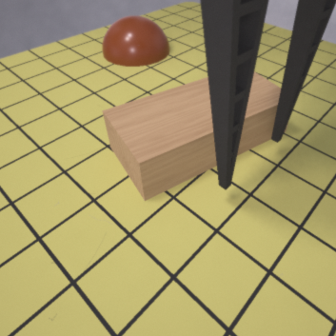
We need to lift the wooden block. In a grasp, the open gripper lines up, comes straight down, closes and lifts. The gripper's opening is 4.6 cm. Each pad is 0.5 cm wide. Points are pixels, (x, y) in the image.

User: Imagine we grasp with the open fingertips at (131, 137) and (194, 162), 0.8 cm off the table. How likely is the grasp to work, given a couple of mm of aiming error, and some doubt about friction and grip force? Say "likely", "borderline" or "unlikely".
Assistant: unlikely
